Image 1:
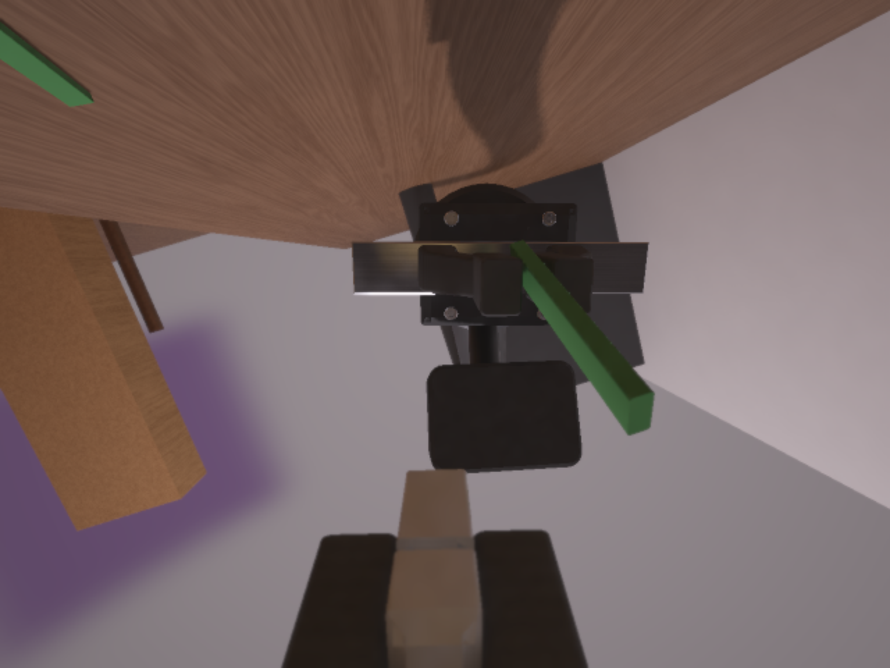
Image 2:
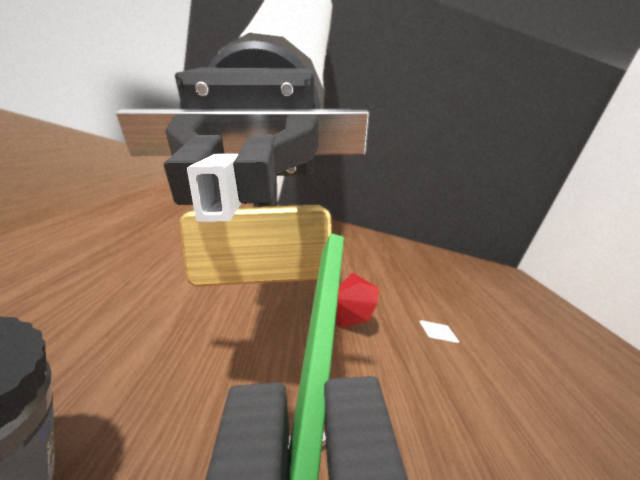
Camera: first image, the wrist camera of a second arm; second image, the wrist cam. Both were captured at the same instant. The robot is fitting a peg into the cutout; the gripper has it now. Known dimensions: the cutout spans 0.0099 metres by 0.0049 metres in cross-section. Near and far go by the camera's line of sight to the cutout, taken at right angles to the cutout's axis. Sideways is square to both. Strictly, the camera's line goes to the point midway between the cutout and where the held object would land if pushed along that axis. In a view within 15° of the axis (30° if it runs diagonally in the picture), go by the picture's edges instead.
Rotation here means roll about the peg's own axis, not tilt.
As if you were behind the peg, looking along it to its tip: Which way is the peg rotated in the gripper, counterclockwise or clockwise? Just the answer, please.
clockwise
